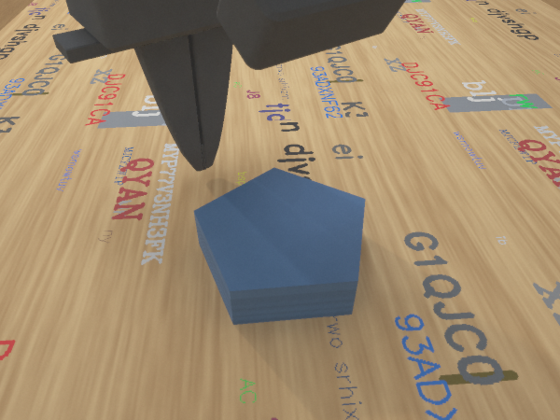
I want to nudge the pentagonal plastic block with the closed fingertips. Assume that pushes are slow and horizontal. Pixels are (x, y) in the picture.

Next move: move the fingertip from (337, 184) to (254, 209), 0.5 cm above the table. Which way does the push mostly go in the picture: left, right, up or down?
left

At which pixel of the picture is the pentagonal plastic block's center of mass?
(283, 241)

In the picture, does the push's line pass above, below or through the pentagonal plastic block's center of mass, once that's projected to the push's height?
Above it

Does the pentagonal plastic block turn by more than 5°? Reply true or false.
true
